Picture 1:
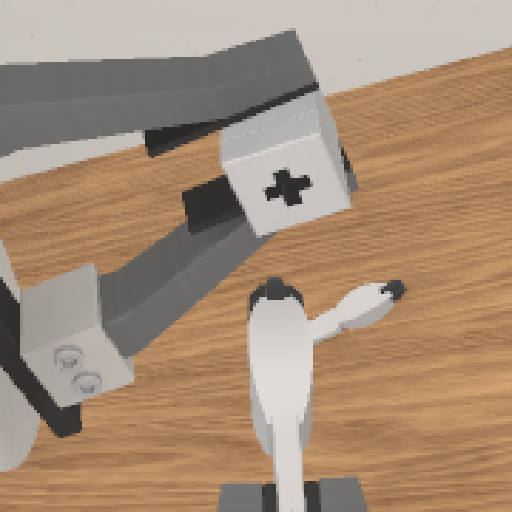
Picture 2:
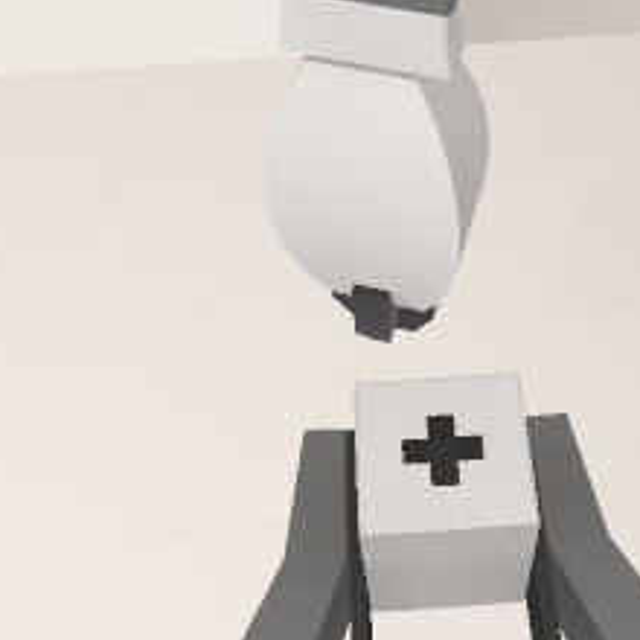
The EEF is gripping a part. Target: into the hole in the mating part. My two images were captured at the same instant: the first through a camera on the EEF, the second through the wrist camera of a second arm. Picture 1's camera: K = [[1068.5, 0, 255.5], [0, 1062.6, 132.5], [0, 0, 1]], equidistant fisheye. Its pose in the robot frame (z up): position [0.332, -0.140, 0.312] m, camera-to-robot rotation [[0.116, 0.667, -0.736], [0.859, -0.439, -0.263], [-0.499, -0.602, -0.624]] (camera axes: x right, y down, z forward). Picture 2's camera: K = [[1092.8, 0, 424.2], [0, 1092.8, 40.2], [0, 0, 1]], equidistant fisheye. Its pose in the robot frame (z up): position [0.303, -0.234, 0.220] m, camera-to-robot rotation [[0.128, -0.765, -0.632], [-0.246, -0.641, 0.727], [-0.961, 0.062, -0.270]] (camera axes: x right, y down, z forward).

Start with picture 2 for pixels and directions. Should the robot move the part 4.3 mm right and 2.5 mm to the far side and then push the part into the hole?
Not yet. Twist the part 19.0° counterclockwise, as seen from its tail end. Then make that move, and slide it straight in.
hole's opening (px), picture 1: [287, 187]
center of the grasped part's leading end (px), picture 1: [274, 287]
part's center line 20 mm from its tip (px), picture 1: [282, 392]
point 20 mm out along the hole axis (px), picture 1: [296, 268]
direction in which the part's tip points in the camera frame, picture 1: [-0.04, -0.58, 0.82]
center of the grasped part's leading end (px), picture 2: [388, 318]
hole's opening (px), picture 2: [442, 449]
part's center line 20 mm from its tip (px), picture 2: [377, 140]
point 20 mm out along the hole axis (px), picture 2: [443, 341]
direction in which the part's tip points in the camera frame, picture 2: [0.01, 0.74, 0.67]
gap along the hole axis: 27.5 mm
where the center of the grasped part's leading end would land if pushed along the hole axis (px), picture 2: [399, 473]
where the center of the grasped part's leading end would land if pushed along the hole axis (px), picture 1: [265, 172]
